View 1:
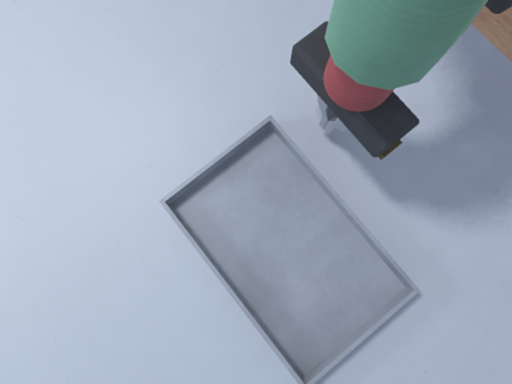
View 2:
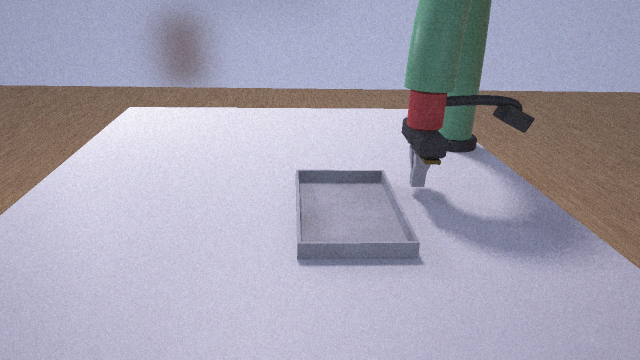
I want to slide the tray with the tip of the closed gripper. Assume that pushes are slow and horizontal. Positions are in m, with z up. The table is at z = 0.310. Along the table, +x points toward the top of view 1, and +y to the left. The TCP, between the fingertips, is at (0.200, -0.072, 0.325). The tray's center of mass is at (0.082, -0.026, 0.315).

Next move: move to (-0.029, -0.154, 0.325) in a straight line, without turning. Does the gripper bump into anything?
Yes
